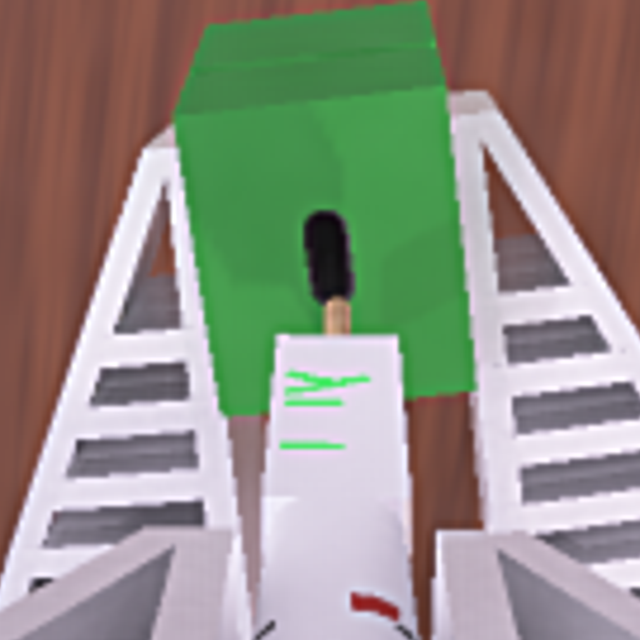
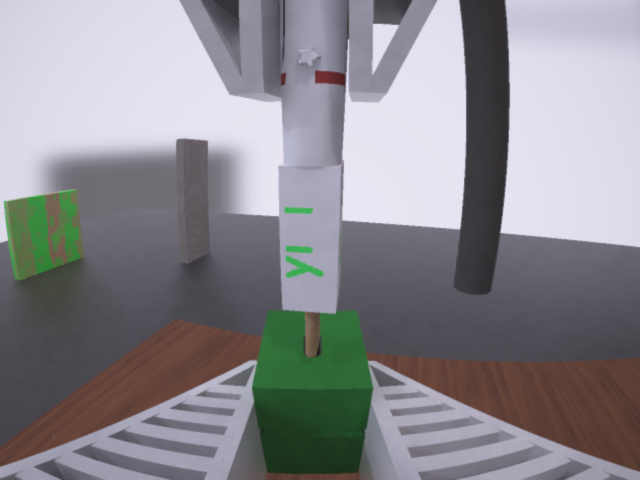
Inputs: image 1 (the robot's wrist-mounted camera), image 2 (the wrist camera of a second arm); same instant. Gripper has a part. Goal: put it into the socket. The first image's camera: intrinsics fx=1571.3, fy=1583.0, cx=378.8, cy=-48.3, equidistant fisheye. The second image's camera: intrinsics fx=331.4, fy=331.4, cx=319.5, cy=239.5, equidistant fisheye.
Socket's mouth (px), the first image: (329, 259)
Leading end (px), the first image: (337, 336)
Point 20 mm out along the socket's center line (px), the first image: (325, 419)
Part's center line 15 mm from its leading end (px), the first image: (336, 464)
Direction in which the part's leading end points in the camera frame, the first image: [-0.02, -0.18, 0.98]
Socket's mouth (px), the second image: (312, 344)
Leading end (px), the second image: (312, 346)
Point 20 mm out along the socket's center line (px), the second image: (313, 214)
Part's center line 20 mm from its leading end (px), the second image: (313, 200)
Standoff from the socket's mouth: 2.6 mm
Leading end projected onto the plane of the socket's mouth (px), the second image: (312, 360)
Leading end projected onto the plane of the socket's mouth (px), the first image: (337, 317)

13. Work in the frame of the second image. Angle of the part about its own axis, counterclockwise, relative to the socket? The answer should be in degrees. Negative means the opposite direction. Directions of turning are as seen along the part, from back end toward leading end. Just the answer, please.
-7

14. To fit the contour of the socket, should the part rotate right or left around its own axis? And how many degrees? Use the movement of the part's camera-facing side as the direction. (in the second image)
7° right

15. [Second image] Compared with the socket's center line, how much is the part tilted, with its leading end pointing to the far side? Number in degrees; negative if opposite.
0

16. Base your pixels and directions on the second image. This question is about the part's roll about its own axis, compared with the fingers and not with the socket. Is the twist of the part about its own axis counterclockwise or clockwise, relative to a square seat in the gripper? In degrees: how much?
0°

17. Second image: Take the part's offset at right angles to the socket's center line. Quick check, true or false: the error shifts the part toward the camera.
True

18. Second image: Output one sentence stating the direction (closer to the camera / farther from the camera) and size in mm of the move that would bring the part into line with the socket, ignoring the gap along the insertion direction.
Move it 3.7 mm farther from the camera.
